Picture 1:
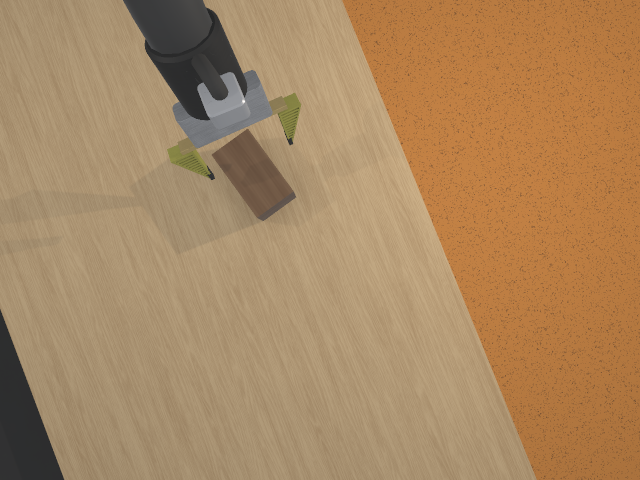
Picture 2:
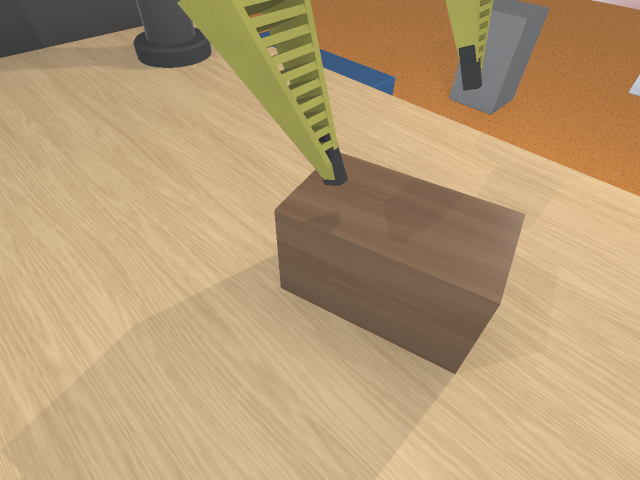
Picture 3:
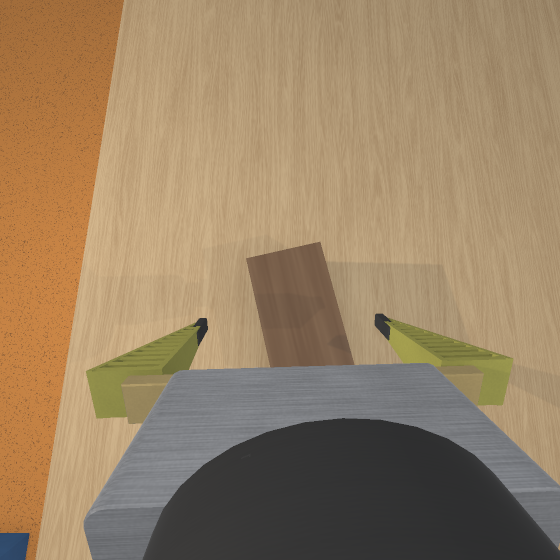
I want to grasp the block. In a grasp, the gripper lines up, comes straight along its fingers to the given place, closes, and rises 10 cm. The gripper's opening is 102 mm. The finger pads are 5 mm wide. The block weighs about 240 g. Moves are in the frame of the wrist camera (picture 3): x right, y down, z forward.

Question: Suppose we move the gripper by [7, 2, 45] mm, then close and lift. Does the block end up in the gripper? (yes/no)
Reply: yes
